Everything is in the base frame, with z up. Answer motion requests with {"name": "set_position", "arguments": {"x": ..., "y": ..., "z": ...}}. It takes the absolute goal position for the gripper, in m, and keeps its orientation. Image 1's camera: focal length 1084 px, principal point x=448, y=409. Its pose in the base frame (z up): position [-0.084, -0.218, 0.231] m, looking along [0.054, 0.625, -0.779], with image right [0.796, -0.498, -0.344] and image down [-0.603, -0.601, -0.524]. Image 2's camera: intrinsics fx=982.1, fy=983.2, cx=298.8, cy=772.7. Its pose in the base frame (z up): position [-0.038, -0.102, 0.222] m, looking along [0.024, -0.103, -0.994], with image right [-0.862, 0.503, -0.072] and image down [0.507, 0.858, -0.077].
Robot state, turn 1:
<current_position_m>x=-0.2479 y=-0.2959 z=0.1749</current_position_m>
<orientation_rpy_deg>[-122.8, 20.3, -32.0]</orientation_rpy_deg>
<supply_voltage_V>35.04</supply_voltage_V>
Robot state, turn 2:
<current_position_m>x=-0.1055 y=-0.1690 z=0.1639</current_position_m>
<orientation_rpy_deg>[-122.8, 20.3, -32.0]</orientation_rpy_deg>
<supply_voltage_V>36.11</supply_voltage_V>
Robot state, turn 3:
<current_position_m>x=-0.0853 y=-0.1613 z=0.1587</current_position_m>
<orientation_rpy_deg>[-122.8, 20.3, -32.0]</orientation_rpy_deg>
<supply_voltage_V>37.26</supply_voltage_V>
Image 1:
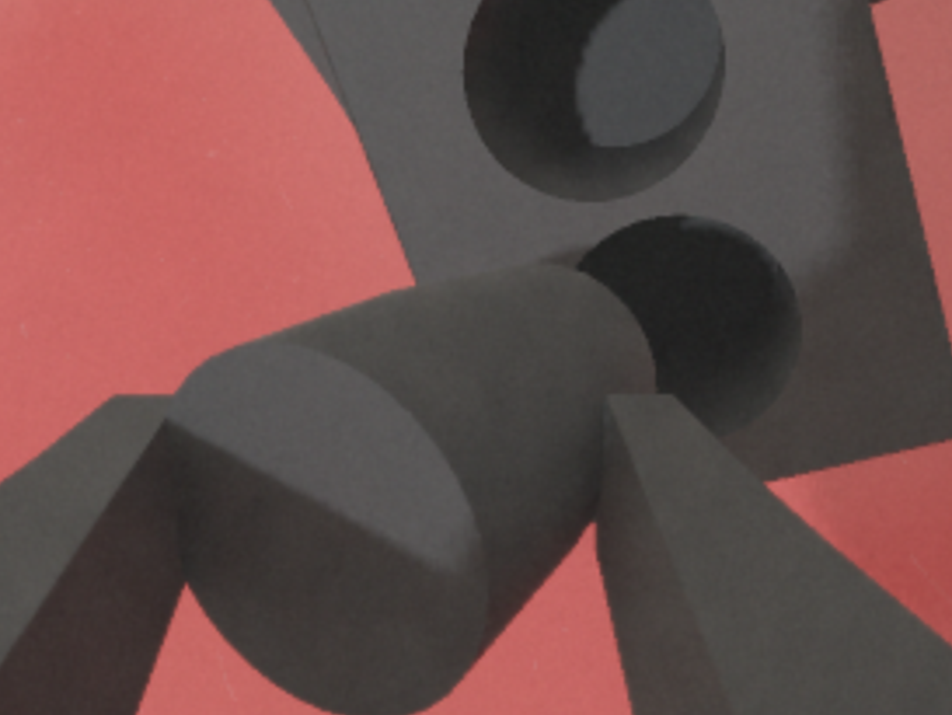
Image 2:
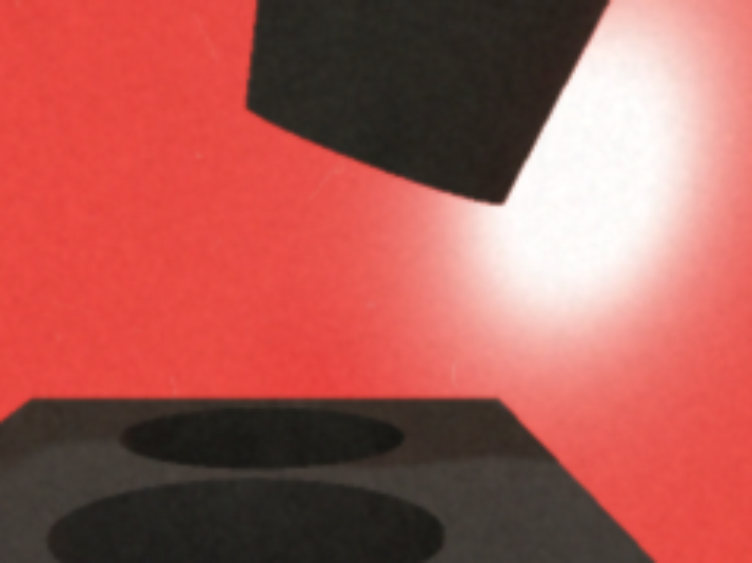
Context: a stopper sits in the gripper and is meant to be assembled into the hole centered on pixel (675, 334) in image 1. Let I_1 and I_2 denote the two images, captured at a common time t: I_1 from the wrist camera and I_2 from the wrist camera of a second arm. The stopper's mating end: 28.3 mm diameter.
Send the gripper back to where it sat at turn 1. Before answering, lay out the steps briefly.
Now at x=-0.0853 y=-0.1613 z=0.1587
Move by x=-0.1626 y=-0.1346 z=0.0162
x: -0.0853 - 0.1626 = -0.2479
y: -0.1613 - 0.1346 = -0.2959
z: 0.1587 + 0.0162 = 0.1749
Answer: {"name": "set_position", "arguments": {"x": -0.2479, "y": -0.2959, "z": 0.1749}}
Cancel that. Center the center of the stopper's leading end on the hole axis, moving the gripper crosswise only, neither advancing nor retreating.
{"name": "set_position", "arguments": {"x": -0.0781, "y": -0.1703, "z": 0.1535}}
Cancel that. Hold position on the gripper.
{"name": "set_position", "arguments": {"x": -0.0853, "y": -0.1613, "z": 0.1587}}
